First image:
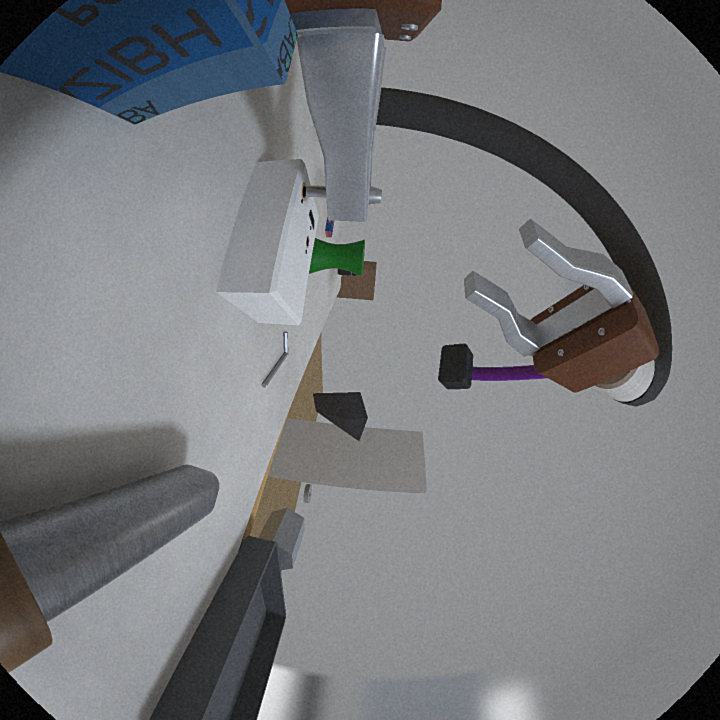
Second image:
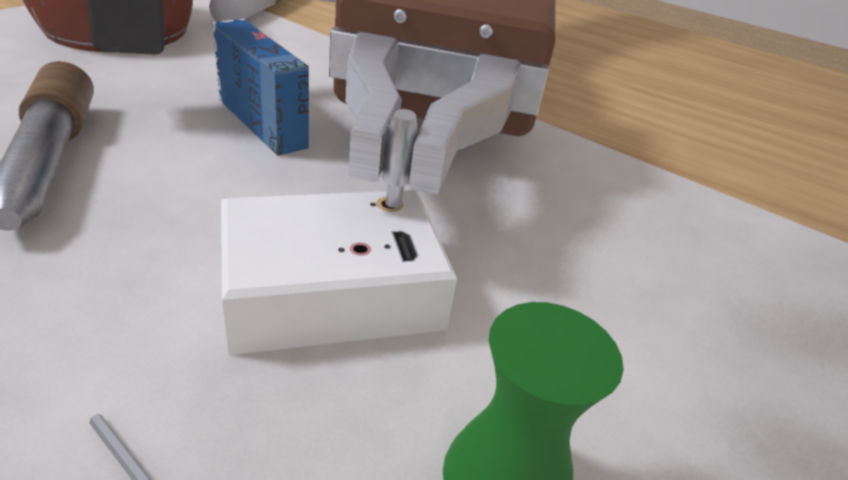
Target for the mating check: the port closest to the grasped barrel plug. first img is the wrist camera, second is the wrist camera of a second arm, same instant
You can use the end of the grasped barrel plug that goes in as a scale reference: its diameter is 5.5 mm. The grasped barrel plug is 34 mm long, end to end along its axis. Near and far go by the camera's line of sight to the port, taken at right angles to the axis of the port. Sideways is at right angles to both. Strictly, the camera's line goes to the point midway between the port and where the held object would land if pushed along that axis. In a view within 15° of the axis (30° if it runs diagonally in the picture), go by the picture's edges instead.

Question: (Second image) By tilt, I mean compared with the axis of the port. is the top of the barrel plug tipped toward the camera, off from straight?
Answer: yes

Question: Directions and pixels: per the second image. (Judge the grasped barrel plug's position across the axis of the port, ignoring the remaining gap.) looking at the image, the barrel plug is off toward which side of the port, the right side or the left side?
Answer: the right side
